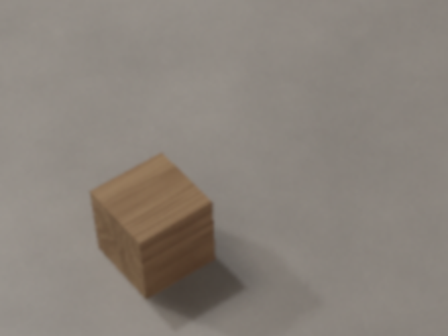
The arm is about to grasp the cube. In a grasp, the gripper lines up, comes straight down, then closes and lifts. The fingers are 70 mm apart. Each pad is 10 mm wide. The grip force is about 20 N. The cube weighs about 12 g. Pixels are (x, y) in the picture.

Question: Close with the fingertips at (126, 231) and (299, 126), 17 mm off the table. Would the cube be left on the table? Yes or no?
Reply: Yes
